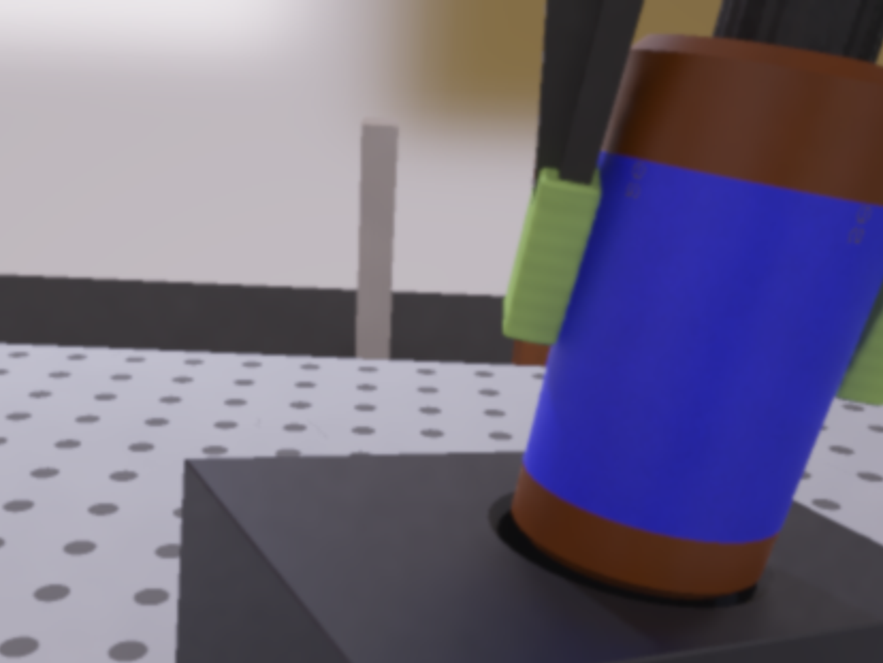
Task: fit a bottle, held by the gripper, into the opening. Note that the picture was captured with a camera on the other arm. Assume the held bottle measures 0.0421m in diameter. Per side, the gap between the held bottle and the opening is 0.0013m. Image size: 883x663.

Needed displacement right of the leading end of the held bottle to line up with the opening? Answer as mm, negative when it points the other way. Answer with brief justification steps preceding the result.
Leading end at (631, 543), opening at (627, 540)
Gap along the axis ≈ 0.6 mm
Pushed straight in, it lands at (630, 546)
Its miss has a component of 4.9 px right
Scale that way ≈ 6.04 px/mm
Offset = 4.9 / 6.04 = 0.8 mm
So: -0.8
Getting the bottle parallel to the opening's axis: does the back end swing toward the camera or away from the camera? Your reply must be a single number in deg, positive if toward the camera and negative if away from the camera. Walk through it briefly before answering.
If it were straight, the bottle would be seen about 70° from end-on
It's seen about 69° from end-on
Its back end leans 70 - 69 = 1° toward the camera, so its leading end points away from the camera
So: -1
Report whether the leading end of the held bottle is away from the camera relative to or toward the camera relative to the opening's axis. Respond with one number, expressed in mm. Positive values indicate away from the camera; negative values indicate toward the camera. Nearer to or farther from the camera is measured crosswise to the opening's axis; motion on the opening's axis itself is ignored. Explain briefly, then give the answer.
Leading end at (631, 543), opening at (627, 540)
Gap along the axis ≈ 0.6 mm
Pushed straight in, it lands at (630, 546)
Its miss has a component of 5.8 px toward the camera
Scale that way ≈ 2.09 px/mm
Offset = 5.8 / 2.09 = 2.8 mm
So: -2.8
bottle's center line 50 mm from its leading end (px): (735, 225)
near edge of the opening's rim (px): (612, 589)
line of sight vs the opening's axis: 70°
